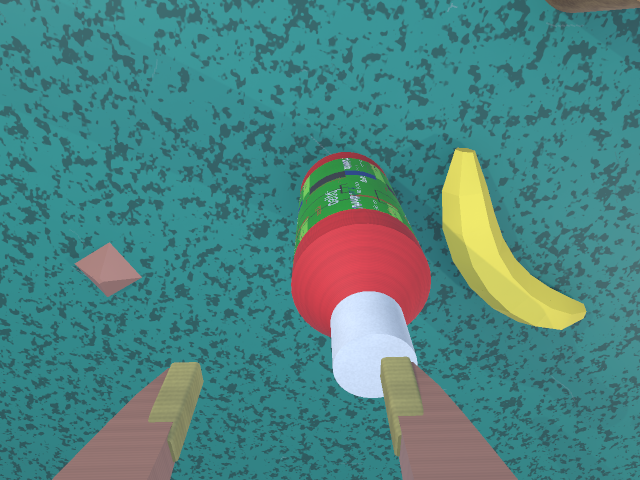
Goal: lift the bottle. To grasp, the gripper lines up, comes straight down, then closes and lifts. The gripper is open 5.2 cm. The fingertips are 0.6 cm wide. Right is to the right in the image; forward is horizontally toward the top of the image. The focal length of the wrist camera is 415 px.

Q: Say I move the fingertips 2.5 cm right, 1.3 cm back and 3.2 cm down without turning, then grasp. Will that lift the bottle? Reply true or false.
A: true

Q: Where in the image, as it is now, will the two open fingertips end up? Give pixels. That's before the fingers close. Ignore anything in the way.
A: (294, 335) and (433, 331)

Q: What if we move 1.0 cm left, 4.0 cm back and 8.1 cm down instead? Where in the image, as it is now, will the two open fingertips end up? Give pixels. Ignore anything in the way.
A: (231, 316) and (333, 313)

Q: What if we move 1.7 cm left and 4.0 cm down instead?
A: (182, 295) and (320, 291)
